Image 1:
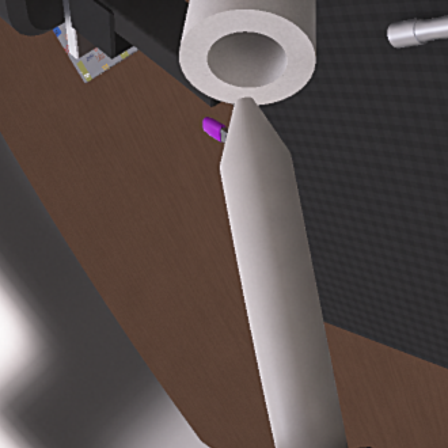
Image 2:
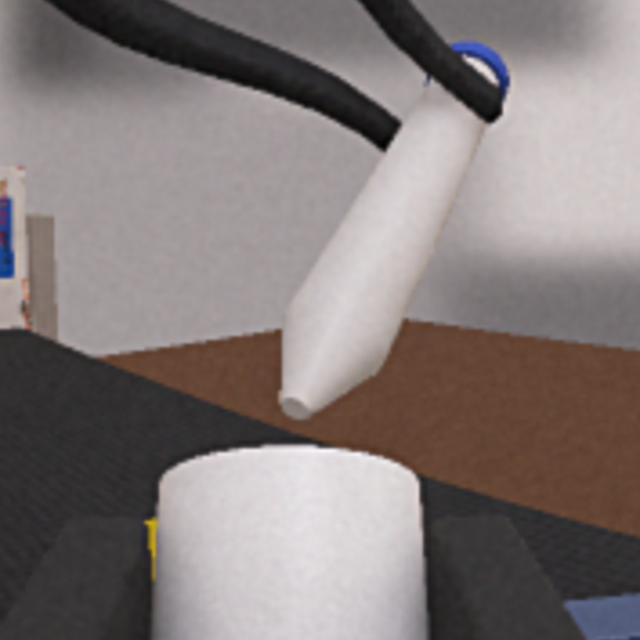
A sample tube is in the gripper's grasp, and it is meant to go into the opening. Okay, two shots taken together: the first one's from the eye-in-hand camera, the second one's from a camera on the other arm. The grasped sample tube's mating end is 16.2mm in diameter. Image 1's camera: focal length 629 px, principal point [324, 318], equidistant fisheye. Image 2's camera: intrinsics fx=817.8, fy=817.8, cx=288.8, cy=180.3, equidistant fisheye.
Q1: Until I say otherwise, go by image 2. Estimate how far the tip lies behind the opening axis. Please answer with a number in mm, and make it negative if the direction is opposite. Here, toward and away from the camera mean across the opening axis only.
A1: 0

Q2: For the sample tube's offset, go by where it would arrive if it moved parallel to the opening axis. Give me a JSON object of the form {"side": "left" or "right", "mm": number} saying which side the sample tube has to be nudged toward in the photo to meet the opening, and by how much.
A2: {"side": "left", "mm": 1}

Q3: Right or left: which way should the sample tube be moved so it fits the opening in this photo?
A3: left

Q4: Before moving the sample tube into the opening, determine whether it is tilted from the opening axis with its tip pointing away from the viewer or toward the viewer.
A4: toward

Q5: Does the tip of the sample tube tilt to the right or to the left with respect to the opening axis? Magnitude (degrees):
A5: left, 22 degrees

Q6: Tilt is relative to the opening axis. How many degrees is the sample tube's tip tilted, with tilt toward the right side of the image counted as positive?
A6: -22°
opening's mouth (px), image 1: [246, 60]
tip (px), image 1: [244, 100]
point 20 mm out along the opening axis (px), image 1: [241, 123]
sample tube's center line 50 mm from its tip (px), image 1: [285, 316]
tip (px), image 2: [294, 408]
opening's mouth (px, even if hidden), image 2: [289, 494]
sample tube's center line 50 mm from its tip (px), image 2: [400, 213]
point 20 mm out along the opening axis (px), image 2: [289, 356]
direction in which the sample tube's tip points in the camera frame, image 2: [-0.38, 0.49, -0.78]
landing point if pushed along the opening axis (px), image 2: [295, 494]
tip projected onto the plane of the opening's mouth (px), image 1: [247, 63]

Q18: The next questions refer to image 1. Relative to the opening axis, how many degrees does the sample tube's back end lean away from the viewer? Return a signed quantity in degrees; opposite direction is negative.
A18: 24

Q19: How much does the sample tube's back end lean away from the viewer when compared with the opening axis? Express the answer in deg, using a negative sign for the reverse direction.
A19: 24
